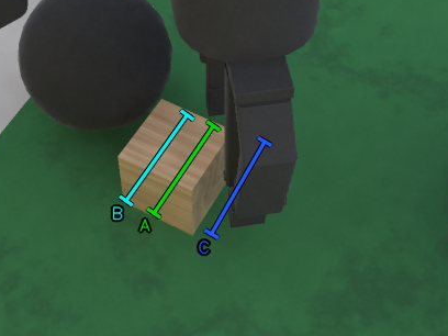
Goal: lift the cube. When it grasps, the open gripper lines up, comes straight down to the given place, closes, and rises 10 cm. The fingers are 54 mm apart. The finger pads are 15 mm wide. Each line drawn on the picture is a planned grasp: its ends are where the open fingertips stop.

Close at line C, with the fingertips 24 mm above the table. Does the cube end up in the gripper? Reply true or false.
false
